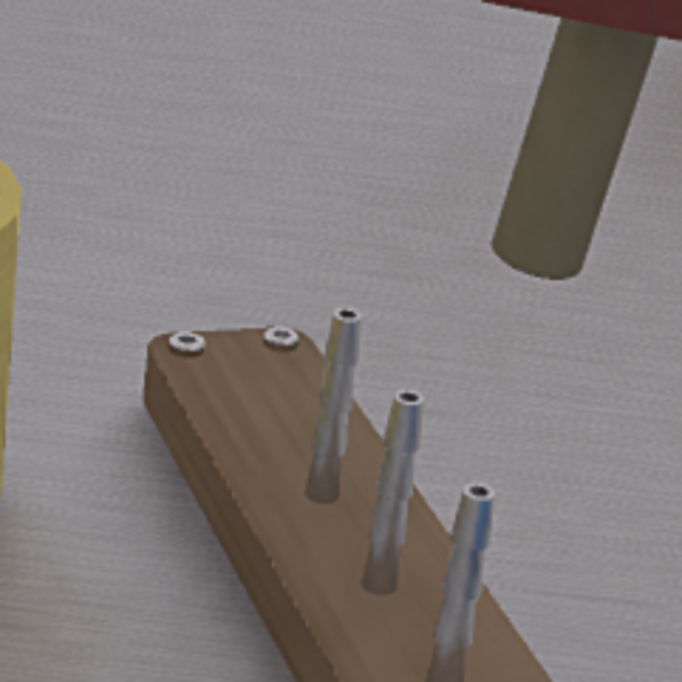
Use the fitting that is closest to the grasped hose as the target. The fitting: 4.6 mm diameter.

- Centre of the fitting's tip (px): (479, 491)
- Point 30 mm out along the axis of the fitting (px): (522, 249)
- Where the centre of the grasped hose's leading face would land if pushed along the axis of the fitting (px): (496, 474)
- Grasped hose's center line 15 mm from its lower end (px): (575, 133)
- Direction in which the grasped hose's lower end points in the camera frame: [-0.25, 0.85, 0.45]
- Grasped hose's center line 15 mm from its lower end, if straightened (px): (559, 129)
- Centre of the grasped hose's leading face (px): (535, 257)
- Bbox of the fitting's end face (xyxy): [463, 482, 495, 500]
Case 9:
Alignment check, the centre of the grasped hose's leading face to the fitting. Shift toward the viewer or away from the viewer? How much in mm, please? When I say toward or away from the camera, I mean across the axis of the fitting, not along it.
Toward, 4.4 mm
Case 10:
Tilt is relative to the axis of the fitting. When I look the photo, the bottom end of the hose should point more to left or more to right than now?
right
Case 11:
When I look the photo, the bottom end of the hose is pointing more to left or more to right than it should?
left
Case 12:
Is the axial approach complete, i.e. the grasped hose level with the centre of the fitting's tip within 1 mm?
No
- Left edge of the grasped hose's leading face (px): (490, 244)
